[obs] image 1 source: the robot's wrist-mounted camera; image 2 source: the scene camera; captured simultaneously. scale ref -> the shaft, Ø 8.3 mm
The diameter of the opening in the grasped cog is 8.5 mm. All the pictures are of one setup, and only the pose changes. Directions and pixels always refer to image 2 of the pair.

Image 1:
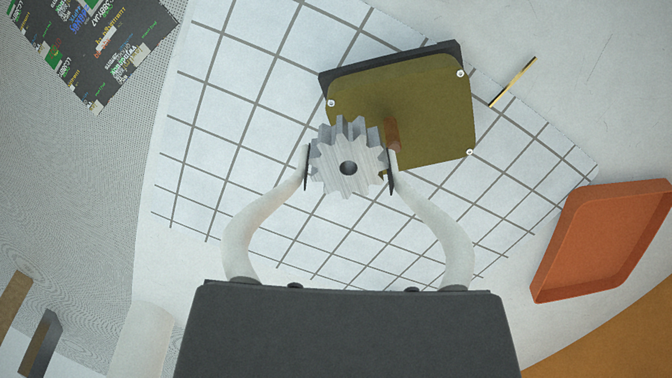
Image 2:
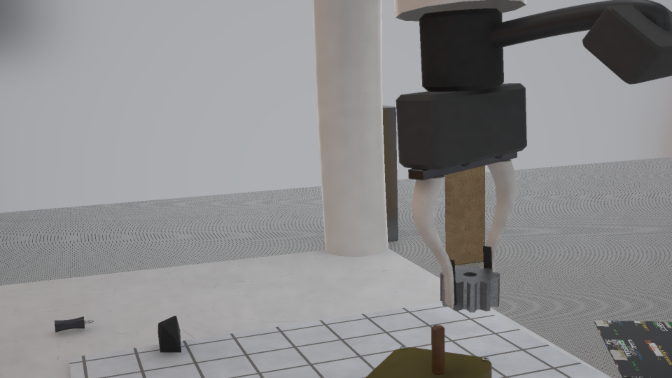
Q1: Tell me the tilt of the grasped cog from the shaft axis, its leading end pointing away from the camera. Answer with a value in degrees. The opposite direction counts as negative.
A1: 3
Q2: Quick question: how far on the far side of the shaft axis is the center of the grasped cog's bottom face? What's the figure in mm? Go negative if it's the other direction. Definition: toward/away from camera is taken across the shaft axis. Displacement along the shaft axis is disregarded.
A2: 17
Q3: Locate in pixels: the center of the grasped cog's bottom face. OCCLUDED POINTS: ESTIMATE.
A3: (469, 301)
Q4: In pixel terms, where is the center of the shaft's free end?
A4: (437, 326)

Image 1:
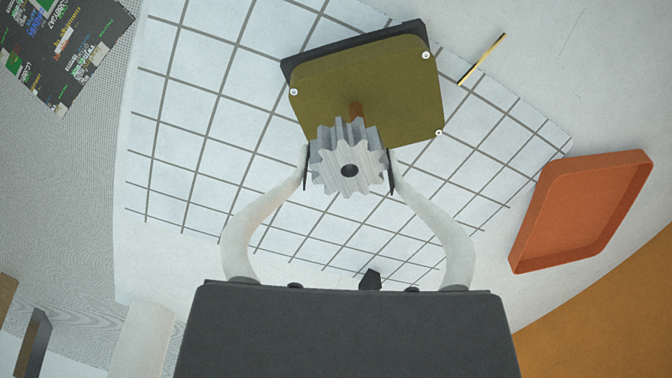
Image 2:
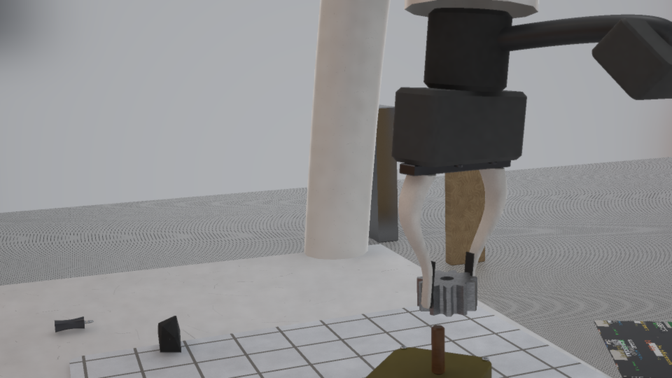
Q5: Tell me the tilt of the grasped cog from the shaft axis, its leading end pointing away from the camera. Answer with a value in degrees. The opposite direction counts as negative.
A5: 1
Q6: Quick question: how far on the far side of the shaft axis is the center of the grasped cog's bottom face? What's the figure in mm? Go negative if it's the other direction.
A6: 6
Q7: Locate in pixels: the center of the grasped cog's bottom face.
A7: (447, 306)
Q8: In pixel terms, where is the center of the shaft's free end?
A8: (437, 326)

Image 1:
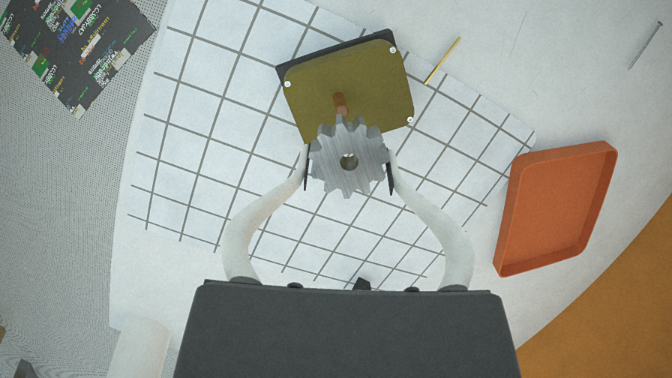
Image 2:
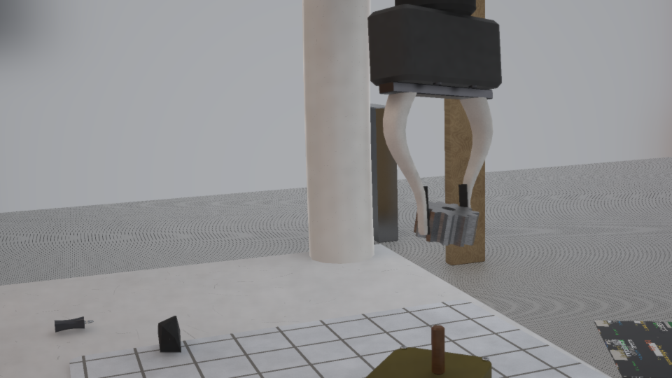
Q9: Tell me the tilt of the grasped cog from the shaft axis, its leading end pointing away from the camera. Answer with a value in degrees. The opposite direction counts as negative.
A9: 1
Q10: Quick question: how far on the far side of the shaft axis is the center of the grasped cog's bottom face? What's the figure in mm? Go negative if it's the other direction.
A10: 1
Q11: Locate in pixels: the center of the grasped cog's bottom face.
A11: (443, 237)
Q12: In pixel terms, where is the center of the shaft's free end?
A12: (437, 326)
